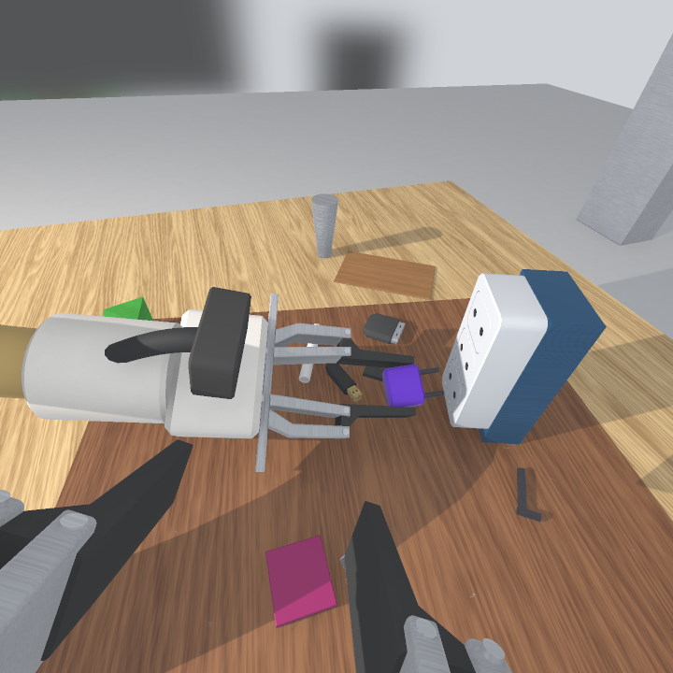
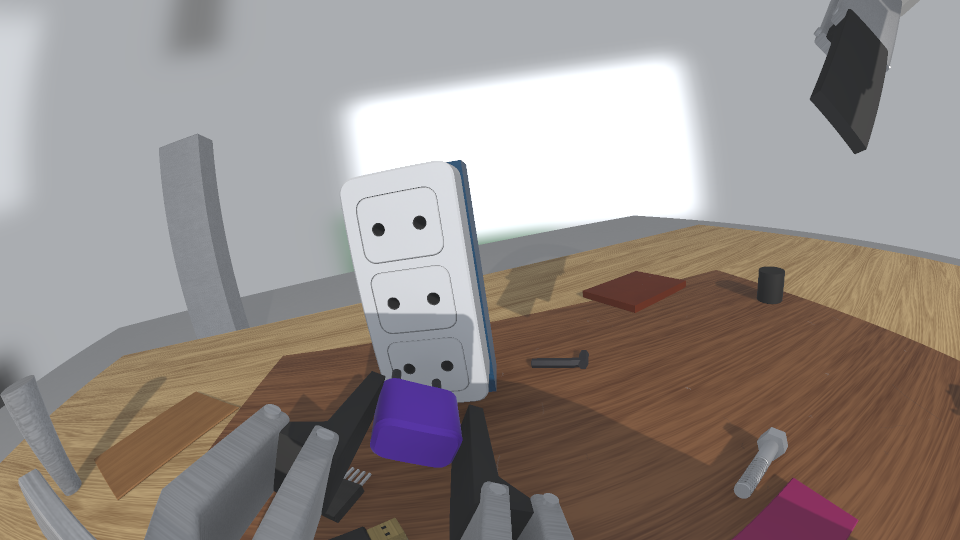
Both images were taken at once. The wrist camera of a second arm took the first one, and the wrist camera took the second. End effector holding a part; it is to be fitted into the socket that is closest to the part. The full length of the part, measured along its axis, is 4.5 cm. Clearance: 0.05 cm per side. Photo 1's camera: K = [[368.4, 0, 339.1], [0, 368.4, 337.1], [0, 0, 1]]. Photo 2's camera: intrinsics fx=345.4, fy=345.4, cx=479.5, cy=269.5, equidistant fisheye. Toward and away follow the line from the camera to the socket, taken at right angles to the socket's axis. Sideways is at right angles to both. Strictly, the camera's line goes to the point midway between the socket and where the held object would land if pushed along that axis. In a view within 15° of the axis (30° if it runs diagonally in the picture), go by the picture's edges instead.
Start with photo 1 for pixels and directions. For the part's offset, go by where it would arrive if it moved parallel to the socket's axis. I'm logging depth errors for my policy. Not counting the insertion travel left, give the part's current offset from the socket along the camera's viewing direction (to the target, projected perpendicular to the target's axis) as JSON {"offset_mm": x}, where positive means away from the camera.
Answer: {"offset_mm": 2.5}
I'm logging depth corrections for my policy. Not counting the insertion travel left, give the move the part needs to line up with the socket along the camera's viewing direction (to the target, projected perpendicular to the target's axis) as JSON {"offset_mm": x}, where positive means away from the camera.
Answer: {"offset_mm": -2.5}
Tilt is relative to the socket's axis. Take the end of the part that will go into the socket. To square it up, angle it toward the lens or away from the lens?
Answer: Toward the lens
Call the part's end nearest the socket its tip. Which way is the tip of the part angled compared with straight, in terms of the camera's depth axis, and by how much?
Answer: Away from the camera, 2°
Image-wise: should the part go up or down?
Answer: Down
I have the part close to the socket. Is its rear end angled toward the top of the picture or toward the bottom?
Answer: Bottom
